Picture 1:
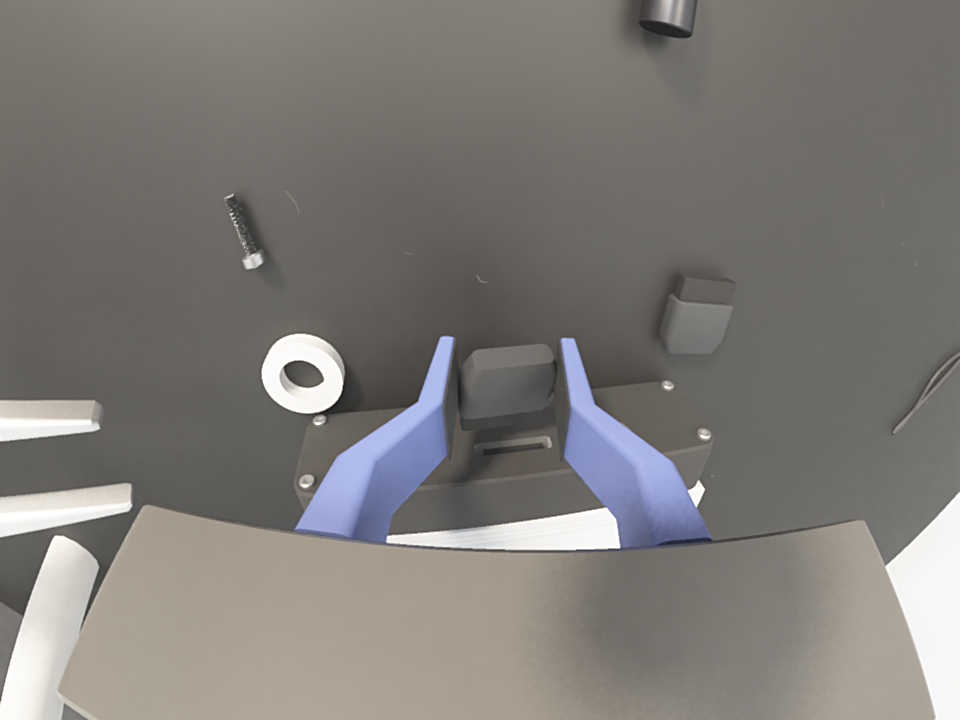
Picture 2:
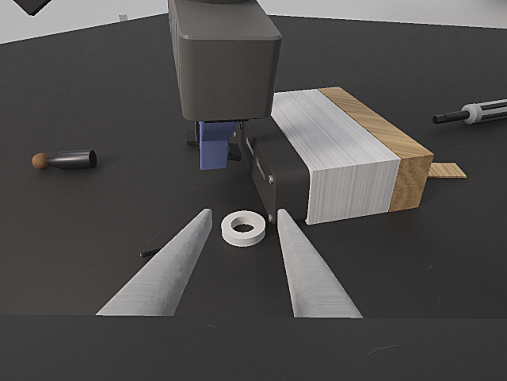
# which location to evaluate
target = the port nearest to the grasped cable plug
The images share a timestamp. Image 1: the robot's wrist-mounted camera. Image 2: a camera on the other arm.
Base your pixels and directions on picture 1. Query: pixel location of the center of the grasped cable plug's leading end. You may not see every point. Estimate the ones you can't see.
(498, 419)
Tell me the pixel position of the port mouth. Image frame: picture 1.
(513, 445)
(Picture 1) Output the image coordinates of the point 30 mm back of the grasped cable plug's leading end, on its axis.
(513, 358)
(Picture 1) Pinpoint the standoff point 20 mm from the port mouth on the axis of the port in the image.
(515, 398)
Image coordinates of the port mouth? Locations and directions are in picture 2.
(249, 145)
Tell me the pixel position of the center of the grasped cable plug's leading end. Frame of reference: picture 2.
(238, 152)
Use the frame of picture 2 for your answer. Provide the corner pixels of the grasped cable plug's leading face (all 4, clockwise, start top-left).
(237, 143), (241, 155), (240, 162), (236, 150)
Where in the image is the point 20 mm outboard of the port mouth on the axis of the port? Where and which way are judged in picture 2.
(225, 148)
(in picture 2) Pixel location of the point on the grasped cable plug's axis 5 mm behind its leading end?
(232, 151)
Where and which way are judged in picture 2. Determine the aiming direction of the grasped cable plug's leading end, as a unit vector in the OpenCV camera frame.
[0.96, 0.14, 0.25]
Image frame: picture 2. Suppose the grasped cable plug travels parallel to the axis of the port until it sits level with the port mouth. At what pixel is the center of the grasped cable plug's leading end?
(250, 151)
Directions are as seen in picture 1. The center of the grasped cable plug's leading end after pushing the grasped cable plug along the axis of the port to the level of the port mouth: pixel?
(498, 441)
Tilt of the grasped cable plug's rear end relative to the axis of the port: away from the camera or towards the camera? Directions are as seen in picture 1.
Towards
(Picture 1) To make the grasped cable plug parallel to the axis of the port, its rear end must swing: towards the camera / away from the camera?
Away
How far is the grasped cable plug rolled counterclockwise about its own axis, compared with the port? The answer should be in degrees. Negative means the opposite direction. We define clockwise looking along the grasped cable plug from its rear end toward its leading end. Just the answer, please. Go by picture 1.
5.6
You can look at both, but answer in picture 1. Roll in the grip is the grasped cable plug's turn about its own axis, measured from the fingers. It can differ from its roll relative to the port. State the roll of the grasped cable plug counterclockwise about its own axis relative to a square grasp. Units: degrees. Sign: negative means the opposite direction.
15.7
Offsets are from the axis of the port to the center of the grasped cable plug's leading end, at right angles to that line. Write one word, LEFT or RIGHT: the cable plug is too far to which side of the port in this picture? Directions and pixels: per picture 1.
LEFT
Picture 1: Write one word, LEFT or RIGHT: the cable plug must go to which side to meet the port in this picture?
RIGHT
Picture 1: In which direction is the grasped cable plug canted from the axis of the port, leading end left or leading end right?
Left
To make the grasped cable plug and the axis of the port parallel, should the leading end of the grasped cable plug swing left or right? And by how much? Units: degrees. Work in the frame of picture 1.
Right, 7.9°
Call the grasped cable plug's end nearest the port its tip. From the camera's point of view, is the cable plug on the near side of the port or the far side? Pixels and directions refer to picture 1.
The far side.
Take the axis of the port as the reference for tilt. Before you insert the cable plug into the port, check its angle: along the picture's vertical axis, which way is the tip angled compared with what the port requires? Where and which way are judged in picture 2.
Down
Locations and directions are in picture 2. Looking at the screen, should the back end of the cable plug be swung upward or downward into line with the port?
downward
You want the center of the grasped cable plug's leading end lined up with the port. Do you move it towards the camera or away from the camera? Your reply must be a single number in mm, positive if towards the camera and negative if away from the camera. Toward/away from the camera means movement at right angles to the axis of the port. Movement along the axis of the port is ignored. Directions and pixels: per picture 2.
-2.8
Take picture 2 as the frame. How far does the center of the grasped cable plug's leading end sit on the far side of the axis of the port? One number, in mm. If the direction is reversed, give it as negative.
-2.8
